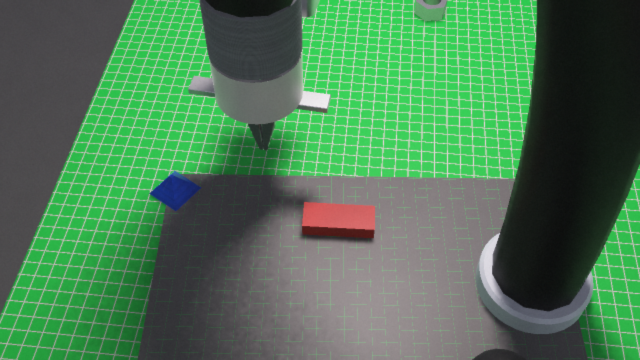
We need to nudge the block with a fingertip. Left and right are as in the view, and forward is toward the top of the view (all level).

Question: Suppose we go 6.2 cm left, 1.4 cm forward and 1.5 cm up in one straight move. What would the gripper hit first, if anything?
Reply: Nothing
